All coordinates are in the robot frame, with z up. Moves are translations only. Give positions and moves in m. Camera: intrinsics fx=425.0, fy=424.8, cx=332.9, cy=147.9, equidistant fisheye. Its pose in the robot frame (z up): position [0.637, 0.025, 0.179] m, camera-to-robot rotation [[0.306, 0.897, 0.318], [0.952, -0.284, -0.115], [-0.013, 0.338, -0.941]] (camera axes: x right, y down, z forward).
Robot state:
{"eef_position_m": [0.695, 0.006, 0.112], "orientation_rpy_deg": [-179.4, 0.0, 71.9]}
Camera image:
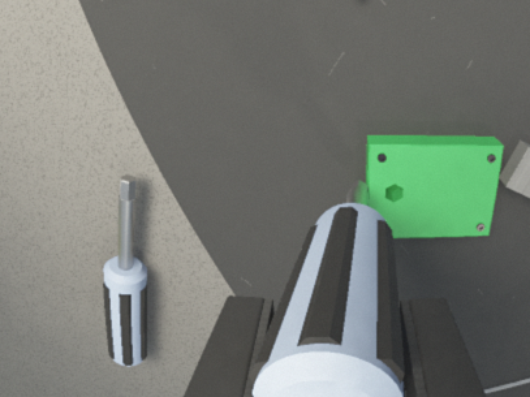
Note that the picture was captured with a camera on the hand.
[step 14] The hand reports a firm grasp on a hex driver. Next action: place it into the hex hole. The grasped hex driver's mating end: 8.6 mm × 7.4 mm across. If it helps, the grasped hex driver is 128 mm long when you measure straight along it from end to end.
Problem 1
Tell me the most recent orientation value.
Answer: [-179.4, 0.0, 71.9]
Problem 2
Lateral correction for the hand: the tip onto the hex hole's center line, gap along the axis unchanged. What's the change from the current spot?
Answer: [0.007, 0.014, 0.000]
